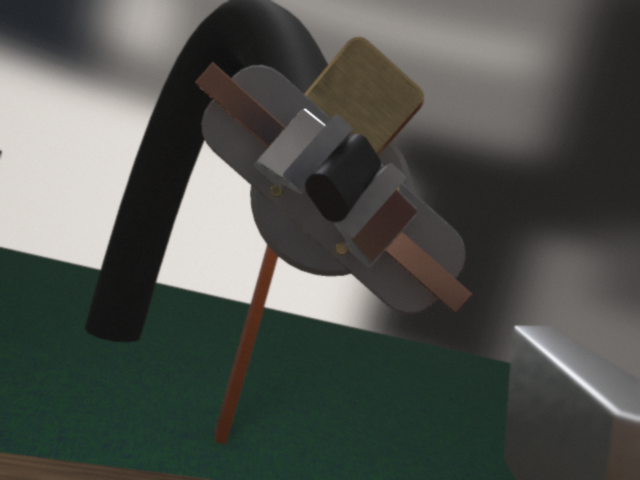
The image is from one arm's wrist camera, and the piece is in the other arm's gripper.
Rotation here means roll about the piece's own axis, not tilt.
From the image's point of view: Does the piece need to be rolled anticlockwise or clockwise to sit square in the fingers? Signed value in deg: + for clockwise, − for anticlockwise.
-16.9
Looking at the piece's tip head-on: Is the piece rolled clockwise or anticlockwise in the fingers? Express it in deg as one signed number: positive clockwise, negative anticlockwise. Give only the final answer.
+16.9
